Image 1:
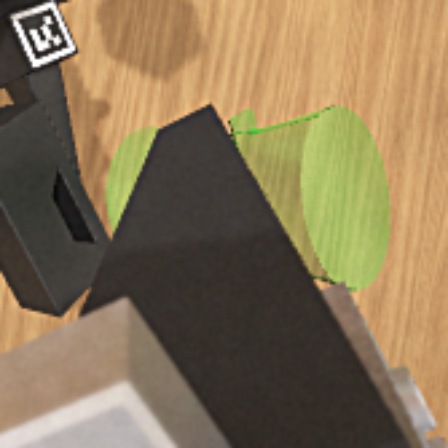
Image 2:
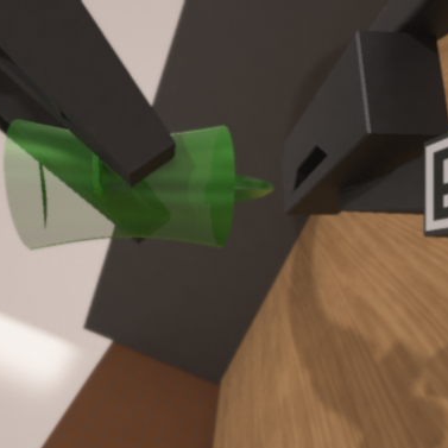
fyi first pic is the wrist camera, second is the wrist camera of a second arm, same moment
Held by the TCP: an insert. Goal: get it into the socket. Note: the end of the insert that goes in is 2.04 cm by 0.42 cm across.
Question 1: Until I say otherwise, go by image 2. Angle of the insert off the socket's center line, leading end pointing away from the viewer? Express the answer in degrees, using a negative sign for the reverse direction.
1
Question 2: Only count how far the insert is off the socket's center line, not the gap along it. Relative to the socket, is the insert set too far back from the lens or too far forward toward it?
Too far forward toward the lens, 3.2 mm.
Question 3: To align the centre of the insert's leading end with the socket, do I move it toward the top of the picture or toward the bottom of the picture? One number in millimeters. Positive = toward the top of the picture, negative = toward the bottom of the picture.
6.1
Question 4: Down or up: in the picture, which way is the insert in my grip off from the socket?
down
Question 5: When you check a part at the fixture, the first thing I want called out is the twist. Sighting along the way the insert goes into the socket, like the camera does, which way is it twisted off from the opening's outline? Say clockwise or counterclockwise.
clockwise
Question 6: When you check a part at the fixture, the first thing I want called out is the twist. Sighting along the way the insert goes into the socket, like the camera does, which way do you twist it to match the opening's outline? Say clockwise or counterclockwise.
counterclockwise
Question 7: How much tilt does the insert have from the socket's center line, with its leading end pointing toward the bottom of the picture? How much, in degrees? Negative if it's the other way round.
0
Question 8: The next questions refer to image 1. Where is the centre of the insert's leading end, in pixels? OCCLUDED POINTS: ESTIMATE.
(118, 196)
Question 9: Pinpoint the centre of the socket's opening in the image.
(71, 212)
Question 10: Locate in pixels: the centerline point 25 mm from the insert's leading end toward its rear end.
(194, 196)
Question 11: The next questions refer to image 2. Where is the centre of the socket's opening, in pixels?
(306, 166)
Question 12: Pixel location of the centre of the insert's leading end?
(268, 189)
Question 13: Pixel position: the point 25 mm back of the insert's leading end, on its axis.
(175, 188)
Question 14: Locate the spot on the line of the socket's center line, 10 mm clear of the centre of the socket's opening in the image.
(271, 166)
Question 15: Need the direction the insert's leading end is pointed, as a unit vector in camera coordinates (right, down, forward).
[0.99, -0.03, 0.14]
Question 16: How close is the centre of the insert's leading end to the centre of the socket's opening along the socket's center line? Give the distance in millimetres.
11.7 mm
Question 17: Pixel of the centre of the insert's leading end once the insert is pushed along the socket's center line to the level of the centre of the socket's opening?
(309, 189)
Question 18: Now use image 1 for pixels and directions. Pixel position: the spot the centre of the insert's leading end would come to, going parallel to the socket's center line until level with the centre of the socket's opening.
(88, 195)
